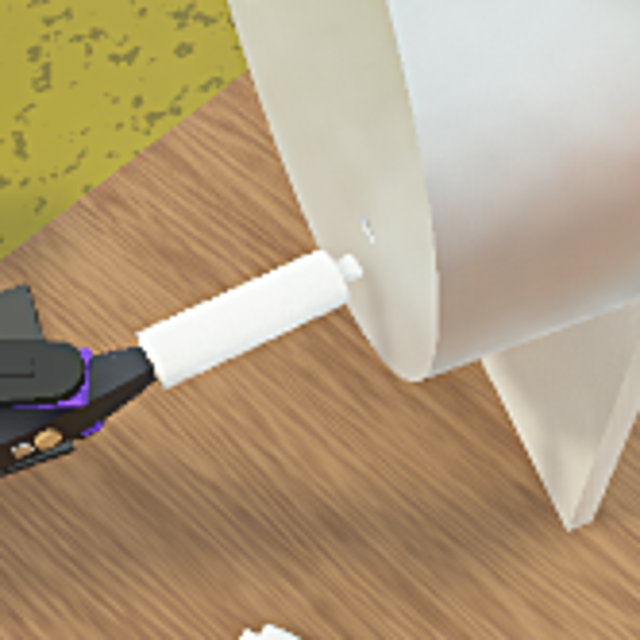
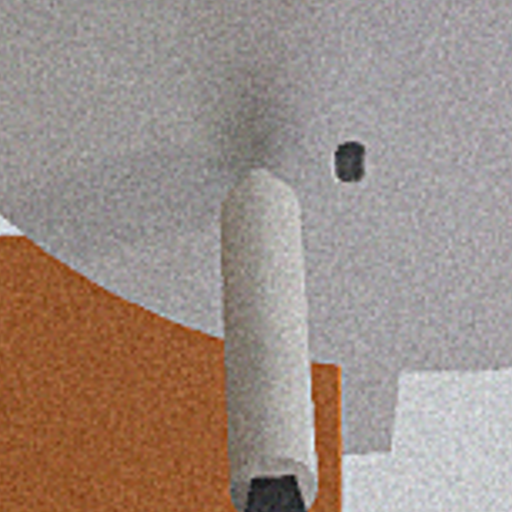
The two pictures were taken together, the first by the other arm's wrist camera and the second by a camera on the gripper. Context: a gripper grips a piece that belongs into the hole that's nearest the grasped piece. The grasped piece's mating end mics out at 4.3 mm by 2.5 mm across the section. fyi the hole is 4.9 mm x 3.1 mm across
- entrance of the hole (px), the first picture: [367, 227]
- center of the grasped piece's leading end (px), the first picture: [356, 265]
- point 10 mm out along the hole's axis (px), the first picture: [313, 246]
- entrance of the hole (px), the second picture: [349, 163]
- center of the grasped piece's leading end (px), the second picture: [257, 183]
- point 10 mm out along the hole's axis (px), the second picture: [351, 221]
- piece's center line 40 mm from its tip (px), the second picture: [273, 485]
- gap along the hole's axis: 0.0026 m
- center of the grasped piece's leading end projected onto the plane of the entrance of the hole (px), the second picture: [258, 168]
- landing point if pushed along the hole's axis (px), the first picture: [369, 260]
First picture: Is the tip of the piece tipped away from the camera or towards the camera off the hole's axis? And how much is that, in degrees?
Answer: away, 7°
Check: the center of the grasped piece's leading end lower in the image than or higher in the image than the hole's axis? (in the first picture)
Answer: lower
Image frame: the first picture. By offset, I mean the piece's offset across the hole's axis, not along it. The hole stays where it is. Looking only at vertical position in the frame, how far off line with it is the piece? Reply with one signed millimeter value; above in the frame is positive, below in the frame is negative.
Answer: -5.7 mm
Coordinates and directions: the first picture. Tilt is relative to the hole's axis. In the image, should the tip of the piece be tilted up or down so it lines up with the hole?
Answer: down
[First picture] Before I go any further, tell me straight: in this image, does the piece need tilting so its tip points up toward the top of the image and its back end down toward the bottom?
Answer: No
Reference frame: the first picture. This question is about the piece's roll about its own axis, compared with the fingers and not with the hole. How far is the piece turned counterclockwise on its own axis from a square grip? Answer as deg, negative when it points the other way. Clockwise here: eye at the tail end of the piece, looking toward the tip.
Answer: 0
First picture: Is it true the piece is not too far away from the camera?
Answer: No
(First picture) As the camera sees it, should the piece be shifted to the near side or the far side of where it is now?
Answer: the near side
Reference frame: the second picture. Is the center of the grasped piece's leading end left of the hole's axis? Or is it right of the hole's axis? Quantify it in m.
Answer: left, 0.0100 m
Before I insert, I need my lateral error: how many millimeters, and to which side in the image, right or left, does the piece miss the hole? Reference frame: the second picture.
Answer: 10.0 mm, left
